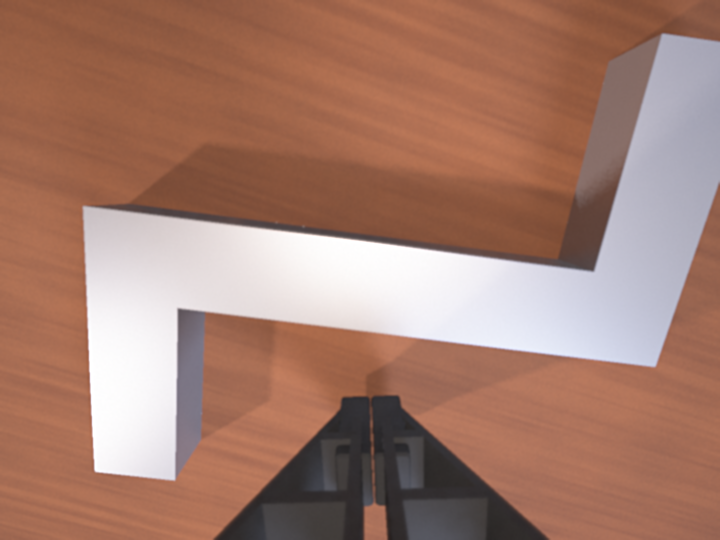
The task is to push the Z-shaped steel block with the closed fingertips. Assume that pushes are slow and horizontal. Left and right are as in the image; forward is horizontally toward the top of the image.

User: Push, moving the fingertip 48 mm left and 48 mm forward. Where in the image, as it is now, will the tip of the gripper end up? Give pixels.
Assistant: (166, 234)

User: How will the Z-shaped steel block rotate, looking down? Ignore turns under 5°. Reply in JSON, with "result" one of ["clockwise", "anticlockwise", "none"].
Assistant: {"result": "clockwise"}
